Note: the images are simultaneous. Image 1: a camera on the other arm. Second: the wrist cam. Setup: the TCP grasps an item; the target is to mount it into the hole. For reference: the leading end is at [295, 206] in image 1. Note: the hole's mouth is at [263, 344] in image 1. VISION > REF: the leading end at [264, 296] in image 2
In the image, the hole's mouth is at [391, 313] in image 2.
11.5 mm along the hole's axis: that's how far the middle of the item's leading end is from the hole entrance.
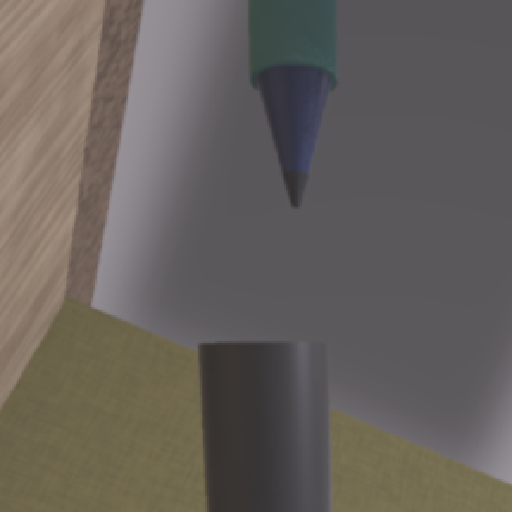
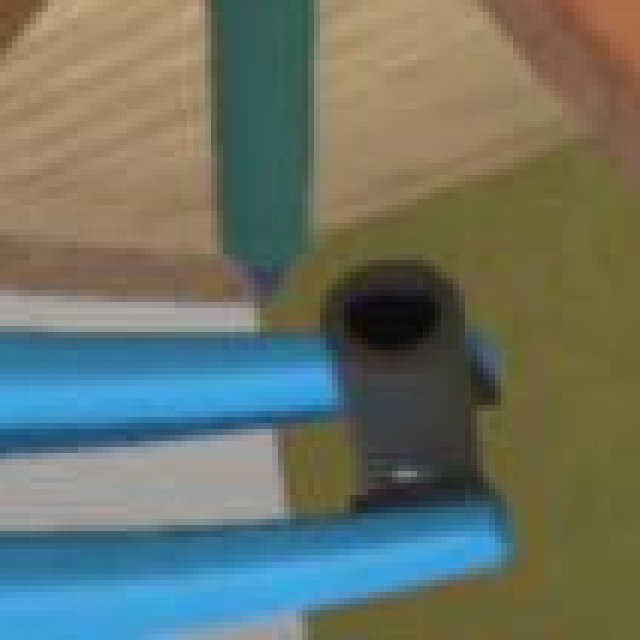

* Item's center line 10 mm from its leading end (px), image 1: [293, 87]
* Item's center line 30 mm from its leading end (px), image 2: [262, 93]
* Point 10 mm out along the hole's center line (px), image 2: [382, 259]
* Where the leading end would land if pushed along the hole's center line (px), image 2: [281, 357]
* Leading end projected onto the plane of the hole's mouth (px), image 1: [299, 340]
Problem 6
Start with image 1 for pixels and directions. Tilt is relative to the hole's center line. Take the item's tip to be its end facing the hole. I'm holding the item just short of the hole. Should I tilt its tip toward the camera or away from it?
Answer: Away from the camera.
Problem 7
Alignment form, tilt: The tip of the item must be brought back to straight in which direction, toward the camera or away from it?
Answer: The tip must be brought back 7° away from the camera.
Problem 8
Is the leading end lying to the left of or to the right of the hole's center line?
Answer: Right
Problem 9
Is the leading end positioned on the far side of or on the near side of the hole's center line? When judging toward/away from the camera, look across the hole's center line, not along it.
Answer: Near side
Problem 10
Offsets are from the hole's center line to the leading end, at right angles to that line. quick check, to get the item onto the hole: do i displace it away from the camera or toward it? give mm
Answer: away from the camera, 10.4 mm
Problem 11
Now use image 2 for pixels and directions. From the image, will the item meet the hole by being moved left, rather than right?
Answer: No
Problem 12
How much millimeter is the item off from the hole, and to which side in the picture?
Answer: 10.7 mm to the left
